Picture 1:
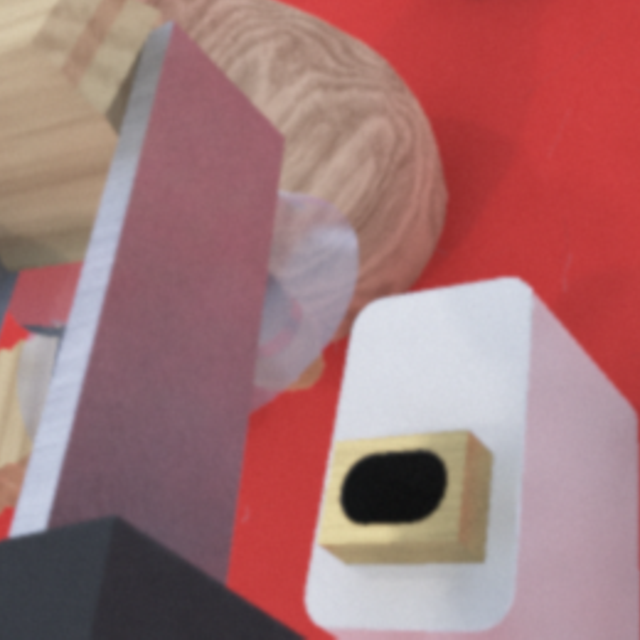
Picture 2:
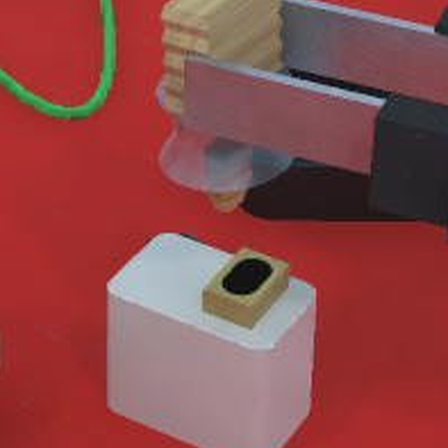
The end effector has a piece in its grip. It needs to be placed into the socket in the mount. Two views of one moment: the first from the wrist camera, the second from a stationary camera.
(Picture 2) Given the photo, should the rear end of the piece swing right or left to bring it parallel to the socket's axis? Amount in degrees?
3° right
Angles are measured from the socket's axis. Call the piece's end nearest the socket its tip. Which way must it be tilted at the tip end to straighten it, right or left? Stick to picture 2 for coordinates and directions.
left
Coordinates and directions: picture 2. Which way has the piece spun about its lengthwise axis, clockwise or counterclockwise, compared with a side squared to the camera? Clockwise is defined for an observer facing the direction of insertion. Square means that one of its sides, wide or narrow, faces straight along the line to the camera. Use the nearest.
clockwise
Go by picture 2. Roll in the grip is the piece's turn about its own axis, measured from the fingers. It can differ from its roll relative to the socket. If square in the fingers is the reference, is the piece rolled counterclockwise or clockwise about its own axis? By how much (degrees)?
11° clockwise
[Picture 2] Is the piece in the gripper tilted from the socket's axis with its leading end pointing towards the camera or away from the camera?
towards
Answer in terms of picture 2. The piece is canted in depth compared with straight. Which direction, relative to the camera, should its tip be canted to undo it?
Away from the camera
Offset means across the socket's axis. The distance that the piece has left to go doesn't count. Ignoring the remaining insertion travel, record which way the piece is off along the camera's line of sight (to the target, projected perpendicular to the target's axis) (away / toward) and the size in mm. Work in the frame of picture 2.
Away, 0.9 mm
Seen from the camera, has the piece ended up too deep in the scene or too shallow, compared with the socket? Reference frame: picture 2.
Too deep
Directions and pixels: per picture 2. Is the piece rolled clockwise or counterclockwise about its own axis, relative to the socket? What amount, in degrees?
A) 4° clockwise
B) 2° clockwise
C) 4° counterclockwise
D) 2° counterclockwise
A
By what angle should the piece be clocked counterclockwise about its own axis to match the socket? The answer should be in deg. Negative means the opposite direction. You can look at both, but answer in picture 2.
4
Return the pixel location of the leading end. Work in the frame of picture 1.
(293, 372)
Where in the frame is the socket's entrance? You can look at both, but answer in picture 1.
(392, 486)
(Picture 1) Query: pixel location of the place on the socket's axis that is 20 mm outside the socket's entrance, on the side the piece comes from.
(326, 432)
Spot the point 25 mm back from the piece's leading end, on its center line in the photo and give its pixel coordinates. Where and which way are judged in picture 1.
(202, 279)
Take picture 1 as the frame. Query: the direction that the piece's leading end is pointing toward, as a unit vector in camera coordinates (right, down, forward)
[0.55, 0.69, 0.48]
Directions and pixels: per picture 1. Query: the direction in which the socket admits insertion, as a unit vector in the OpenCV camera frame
[0.57, 0.63, 0.52]
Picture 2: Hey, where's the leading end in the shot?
(229, 202)
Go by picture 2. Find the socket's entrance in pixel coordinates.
(247, 276)
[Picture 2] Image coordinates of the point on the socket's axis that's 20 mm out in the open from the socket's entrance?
(249, 225)
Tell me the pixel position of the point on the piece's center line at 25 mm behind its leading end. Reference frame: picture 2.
(226, 135)
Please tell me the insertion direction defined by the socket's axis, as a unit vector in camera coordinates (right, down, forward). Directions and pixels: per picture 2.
[-0.03, 0.91, 0.41]
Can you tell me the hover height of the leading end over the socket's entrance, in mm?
28.0
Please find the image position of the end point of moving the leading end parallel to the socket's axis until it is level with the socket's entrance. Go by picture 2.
(226, 274)
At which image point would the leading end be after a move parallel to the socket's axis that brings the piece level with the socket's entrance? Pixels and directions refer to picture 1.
(385, 451)
